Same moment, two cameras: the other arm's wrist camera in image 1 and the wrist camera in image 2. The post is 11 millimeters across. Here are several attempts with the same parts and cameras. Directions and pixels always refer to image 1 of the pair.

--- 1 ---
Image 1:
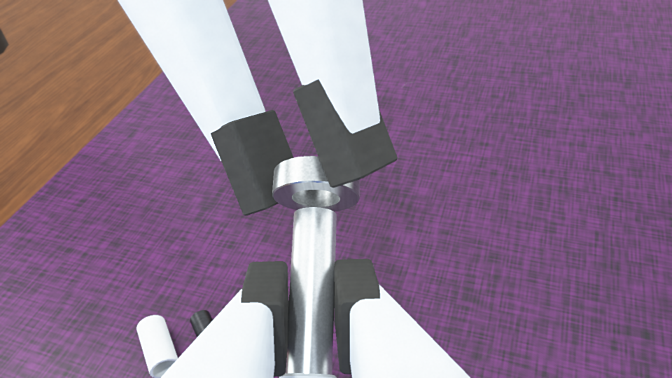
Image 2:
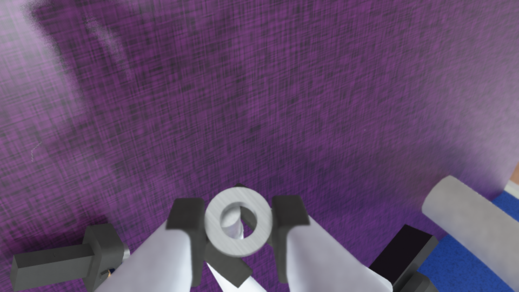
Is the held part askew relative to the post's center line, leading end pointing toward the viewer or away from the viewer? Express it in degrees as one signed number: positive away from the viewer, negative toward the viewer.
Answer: 0
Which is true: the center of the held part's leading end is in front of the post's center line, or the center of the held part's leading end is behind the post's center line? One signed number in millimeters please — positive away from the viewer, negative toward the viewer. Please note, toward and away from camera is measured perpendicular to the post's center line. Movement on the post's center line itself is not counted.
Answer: -6.9
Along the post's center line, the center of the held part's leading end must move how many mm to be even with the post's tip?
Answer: 1.8 mm

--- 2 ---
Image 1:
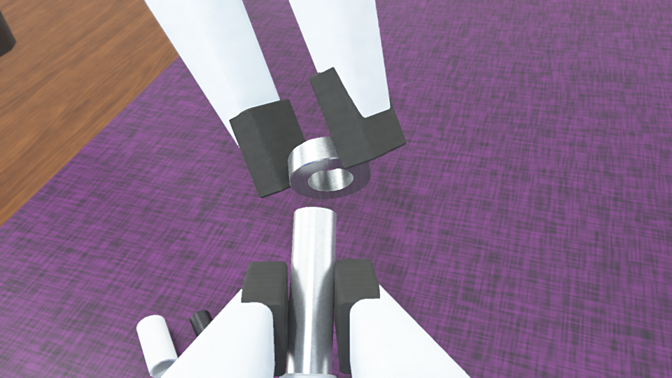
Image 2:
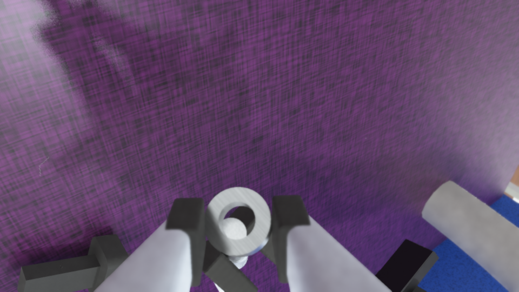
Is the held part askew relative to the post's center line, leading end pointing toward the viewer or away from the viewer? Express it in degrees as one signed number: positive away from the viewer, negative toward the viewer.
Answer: -7
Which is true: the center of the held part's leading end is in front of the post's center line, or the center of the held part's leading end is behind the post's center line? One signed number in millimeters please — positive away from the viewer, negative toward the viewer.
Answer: -1.2
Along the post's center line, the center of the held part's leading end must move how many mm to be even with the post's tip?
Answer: 9.2 mm

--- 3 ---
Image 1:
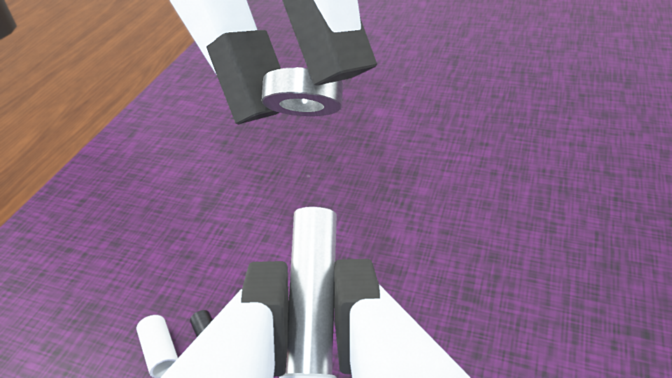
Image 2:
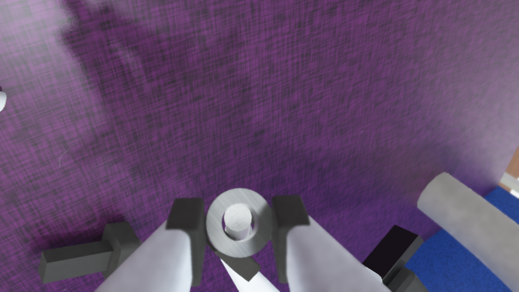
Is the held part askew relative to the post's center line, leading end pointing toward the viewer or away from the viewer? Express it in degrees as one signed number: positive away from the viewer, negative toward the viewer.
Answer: 14
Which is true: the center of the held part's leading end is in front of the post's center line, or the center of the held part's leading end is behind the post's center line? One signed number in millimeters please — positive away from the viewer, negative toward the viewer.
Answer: -4.4
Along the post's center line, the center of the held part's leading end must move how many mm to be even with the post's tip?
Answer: 29.3 mm

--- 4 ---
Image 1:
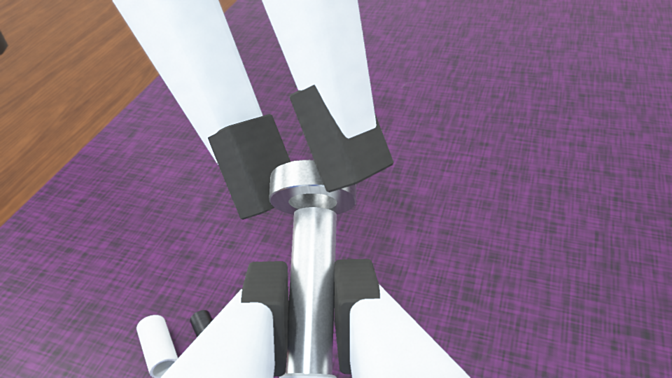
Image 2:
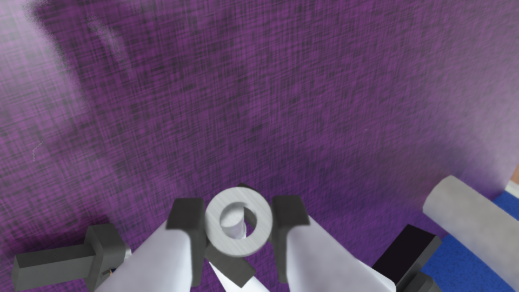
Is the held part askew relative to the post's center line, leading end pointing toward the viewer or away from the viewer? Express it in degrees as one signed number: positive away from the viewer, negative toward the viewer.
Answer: -1
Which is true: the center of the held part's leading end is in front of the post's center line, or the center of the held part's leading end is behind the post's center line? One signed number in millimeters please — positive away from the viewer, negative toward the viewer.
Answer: -6.0
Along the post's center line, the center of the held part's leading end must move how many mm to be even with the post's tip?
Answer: 1.0 mm
